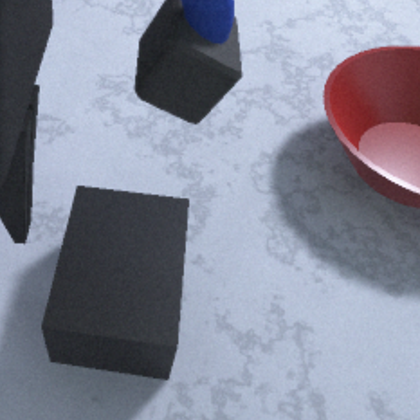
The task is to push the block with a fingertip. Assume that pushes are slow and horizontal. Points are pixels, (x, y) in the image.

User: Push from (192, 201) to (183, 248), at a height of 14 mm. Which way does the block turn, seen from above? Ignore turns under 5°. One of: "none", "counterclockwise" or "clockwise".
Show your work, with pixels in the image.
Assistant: In the image, it goes mostly down.
The center of mass is at (120, 279). Projected to the push's height, it's at (120, 284).
The push's line passes right of the center of mass.
Pushing down, right of the center of mass, turns it clockwise.
Answer: clockwise
